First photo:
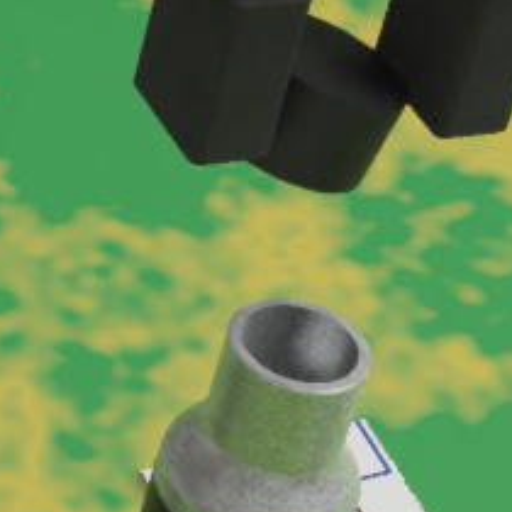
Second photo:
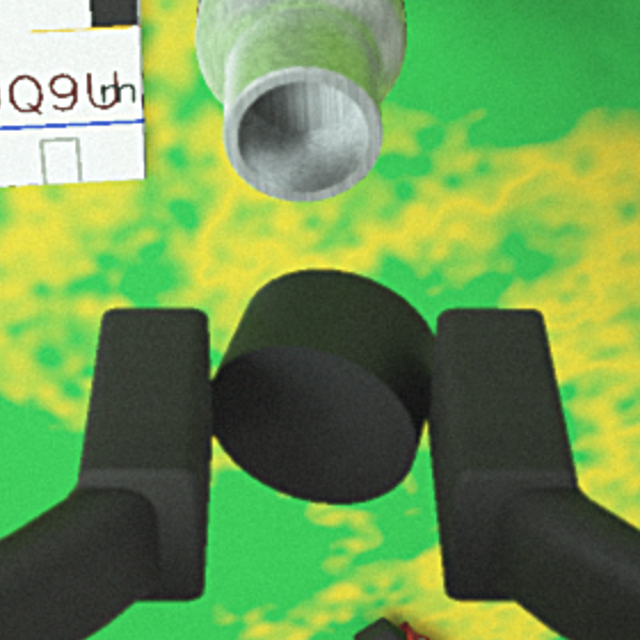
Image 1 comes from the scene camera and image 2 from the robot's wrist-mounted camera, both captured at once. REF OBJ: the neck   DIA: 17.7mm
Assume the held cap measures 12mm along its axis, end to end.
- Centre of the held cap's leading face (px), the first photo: (279, 141)
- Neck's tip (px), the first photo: (300, 343)
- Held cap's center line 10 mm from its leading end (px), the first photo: (319, 71)
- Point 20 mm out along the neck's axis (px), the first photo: (341, 212)
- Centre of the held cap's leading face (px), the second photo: (340, 348)
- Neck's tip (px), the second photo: (302, 138)
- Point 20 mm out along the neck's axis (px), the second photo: (304, 249)
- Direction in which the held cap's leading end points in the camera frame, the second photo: [0.27, -0.64, 0.72]
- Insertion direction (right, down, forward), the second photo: [0.00, -0.65, 0.76]
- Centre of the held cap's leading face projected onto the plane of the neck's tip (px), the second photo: (334, 214)
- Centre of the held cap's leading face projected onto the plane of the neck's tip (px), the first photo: (235, 293)
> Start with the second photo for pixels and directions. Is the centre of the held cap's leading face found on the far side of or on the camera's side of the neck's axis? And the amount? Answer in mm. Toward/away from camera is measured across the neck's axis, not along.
10.4 mm to the far side
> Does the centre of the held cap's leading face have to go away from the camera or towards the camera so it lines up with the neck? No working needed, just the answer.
Towards
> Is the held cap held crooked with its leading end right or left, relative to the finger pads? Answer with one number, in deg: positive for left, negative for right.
-16
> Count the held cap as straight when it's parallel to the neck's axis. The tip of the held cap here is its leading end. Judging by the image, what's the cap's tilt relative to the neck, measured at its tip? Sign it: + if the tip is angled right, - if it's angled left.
16°
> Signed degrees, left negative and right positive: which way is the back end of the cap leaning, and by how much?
-16°
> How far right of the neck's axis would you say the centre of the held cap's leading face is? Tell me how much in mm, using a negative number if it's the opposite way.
3.3
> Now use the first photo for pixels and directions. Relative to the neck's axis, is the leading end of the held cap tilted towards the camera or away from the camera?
Towards
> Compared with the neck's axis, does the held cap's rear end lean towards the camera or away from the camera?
Away
